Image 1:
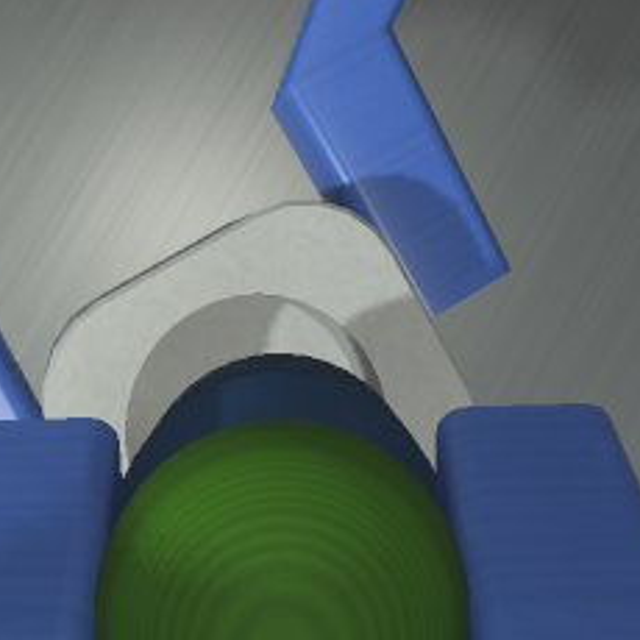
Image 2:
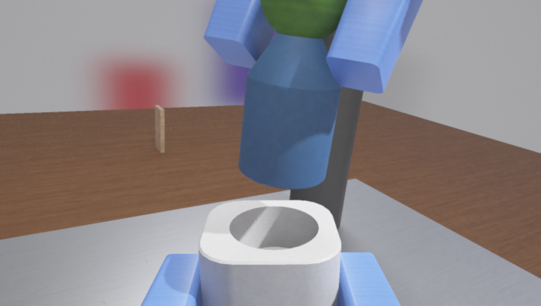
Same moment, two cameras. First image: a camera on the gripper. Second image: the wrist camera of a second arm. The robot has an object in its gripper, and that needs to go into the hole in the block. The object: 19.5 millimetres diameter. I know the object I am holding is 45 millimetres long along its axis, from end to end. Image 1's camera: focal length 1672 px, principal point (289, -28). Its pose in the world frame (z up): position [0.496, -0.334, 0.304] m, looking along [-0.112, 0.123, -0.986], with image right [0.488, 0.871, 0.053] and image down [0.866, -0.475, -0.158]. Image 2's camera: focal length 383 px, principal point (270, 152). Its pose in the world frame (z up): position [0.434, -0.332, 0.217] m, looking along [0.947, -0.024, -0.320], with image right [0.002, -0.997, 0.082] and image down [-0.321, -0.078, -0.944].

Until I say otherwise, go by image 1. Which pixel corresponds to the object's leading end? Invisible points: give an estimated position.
(279, 498)
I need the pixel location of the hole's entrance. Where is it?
(257, 428)
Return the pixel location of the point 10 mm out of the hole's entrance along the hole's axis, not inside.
(274, 440)
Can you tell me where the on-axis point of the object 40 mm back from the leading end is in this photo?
(282, 626)
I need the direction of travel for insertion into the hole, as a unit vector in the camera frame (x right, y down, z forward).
[-0.14, 0.19, 0.97]
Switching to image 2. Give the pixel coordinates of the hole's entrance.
(274, 225)
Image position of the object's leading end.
(281, 170)
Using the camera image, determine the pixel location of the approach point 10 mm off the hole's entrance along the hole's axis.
(273, 184)
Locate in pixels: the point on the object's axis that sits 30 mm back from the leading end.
(300, 31)
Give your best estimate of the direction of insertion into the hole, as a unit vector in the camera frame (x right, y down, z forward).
[0.00, 0.95, 0.31]
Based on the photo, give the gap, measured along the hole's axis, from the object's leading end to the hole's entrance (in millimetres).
12 mm
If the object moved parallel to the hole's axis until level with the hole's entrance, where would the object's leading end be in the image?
(281, 218)
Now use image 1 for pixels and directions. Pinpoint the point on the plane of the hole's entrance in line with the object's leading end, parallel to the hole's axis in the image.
(258, 479)
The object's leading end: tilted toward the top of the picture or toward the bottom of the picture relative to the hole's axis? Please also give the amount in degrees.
Up, 1°
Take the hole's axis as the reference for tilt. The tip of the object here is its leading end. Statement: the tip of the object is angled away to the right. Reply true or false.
true
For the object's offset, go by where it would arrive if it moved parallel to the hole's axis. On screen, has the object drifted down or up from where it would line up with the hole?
Down
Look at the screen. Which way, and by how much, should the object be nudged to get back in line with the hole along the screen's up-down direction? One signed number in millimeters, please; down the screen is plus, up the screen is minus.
-4 mm
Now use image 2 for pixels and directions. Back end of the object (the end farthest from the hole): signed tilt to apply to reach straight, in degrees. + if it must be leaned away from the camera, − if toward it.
2°
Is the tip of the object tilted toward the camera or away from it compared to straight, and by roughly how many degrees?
Away from the camera, 2°
